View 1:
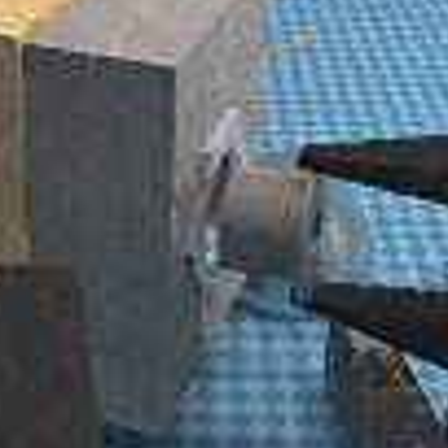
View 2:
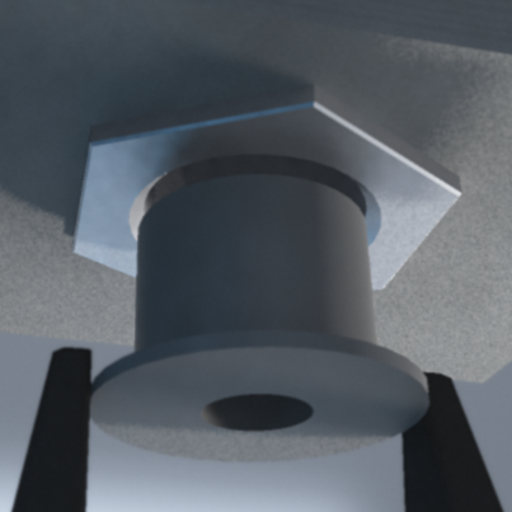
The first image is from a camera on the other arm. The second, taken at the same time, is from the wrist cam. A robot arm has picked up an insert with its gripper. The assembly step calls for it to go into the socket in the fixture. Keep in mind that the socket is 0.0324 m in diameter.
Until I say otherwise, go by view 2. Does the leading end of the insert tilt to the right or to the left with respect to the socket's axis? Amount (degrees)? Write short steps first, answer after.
Leading end at (251, 236)
20 mm back along its center line: (255, 371)
If it were straight, that would be at (250, 370)
The difference has a component of 5.1 px to the right
At about 7.73 px/mm, that's 5.1 / 7.73 = 0.7 mm
Its rear end leans asin(0.7 / 20) = 2° that way, so its leading end points to the left
So: Left, 2°
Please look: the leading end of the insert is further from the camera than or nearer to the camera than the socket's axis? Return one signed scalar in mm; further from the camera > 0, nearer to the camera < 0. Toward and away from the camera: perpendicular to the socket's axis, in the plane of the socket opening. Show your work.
View 2: leading end at (251, 236), socket at (254, 226)
View 1: leading end at (231, 217), socket at (222, 204)
Let g be the gap along the axis, d the offset away from view 2's camera, and s the offset to the right in view 2
s ≈ -0.4 mm
In view 2 it looks 1.5 mm out along the axis: 0.86 g + 0.51 d = 1.5
In view 1 it looks 3.5 mm across the axis (down is positive): -0.73 d - 0.68 s = 3.5
Solving: g = 4.4 mm, d = -4.4 mm
So: -4.4
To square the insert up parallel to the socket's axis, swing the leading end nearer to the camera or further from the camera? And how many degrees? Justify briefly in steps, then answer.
If it were straight, the insert would be seen about 60° from end-on
It's seen about 60° from end-on
Its rear end leans 60 - 60 = 0°
So: 0°
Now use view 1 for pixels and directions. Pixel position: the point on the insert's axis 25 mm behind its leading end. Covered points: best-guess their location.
(313, 231)
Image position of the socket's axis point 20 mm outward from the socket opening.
(286, 216)
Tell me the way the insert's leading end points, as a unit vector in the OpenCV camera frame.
[-0.93, -0.14, 0.35]
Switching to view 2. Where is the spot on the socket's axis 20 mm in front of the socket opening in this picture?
(253, 353)
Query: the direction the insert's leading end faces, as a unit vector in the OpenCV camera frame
[0.00, -0.89, 0.46]
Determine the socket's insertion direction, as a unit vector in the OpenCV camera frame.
[0.03, -0.89, 0.46]
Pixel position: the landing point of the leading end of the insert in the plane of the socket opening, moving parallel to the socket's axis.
(251, 210)
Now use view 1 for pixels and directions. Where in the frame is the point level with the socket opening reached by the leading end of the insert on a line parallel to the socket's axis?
(217, 215)
